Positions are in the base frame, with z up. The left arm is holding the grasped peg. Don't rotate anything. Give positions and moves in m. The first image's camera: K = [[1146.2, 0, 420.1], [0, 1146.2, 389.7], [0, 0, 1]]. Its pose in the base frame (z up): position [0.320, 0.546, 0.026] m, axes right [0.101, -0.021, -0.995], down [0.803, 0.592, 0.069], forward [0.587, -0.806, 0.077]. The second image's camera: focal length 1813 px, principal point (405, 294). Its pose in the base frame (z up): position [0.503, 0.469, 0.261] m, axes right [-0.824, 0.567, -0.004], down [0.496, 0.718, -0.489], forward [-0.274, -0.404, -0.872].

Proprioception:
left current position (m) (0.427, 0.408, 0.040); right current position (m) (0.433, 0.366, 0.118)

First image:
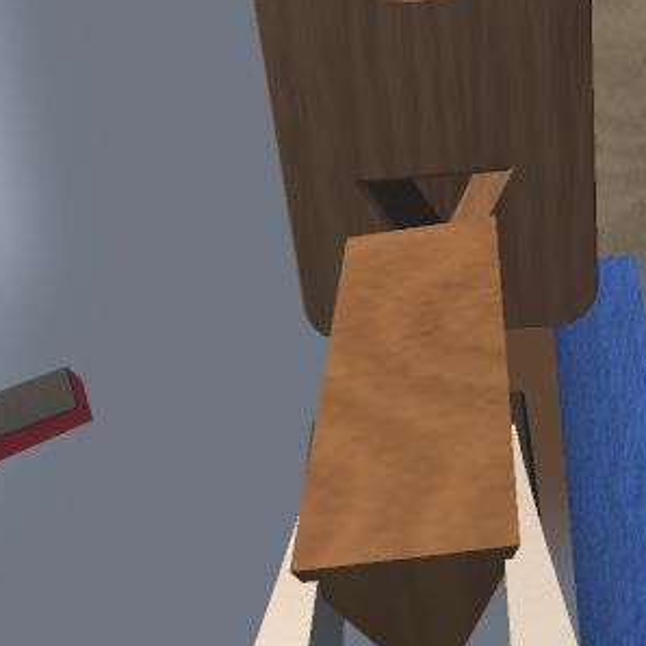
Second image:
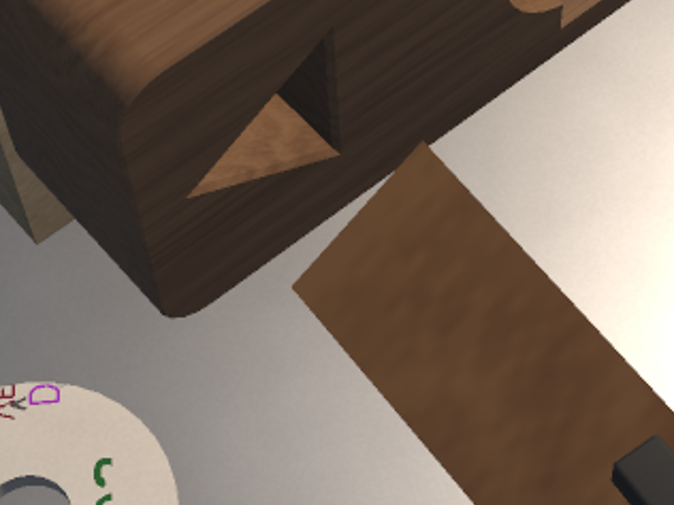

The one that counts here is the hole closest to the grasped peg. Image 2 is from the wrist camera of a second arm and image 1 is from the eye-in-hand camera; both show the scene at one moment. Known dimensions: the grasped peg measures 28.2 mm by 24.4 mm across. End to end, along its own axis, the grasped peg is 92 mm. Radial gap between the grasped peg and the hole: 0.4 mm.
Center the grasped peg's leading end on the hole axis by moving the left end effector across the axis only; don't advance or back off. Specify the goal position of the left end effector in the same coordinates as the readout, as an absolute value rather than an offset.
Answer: (0.426, 0.408, 0.039)
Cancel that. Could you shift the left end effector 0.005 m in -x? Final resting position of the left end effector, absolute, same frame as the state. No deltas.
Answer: (0.422, 0.408, 0.040)
